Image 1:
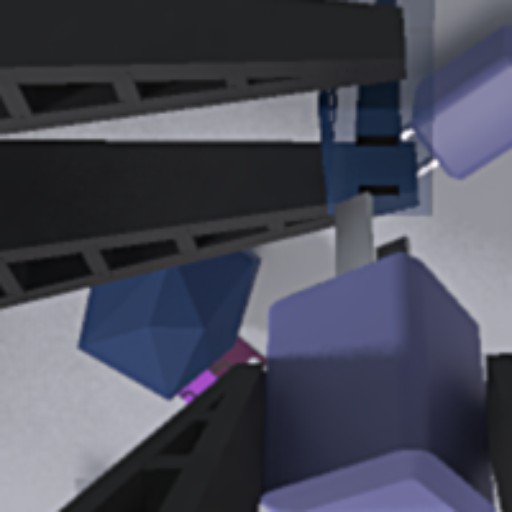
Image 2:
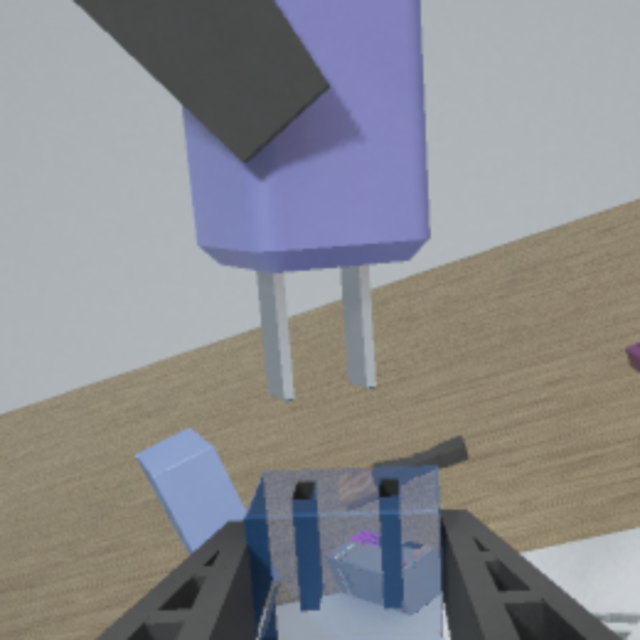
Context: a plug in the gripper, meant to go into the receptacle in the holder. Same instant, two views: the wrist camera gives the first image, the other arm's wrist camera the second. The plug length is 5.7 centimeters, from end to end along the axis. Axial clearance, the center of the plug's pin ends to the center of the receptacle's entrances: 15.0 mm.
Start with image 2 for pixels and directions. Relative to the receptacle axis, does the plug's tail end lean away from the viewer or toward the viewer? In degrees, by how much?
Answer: 4° away
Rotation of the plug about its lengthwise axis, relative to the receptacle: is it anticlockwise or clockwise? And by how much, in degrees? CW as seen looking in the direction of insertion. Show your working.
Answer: Across its tip, its midline runs from (276, 399) to (366, 385)
Matched to the receptacle, that would run from (273, 394) to (371, 389)
So it's rolled about 29° anticlockwise
Final answer: 29° anticlockwise
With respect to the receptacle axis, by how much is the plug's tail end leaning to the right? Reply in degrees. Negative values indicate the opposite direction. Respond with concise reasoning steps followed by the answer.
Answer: Tip at (322, 392)
30 mm back along its center line: (305, 172)
If it were straight, that would be at (307, 172)
The difference has a component of 2.1 px to the left
At about 7.51 px/mm, that's 2.1 / 7.51 = 0.3 mm
Its tail end leans asin(0.3 / 30) = 1° that way, so its tip points to the right
Final answer: -1
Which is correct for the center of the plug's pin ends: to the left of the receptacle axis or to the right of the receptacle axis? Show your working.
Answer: Tip at (322, 392), receptacle at (346, 488)
Gap along the axis ≈ 15.0 mm
Pushed straight in, it lands at (329, 489)
Its miss has a component of 17.3 px to the left
Scale that way ≈ 6.74 px/mm
Offset = 17.3 / 6.74 = 2.6 mm
Final answer: left
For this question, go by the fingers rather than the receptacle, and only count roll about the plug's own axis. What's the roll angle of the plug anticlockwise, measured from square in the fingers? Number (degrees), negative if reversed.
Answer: +29
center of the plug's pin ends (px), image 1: (373, 221)
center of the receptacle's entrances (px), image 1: (377, 166)
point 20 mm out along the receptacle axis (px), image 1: (373, 254)
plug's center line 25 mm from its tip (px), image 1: (376, 341)
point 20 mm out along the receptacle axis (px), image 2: (338, 356)
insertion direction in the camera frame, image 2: [0.03, 0.93, 0.37]
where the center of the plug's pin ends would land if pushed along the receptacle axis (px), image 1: (376, 156)
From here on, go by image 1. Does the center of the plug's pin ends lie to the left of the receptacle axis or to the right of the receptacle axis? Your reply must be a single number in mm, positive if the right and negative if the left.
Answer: -0.3
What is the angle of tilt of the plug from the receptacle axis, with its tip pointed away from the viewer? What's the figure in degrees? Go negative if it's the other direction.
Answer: +1
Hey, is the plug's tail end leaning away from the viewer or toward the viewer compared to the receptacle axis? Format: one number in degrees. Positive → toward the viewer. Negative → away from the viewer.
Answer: +1
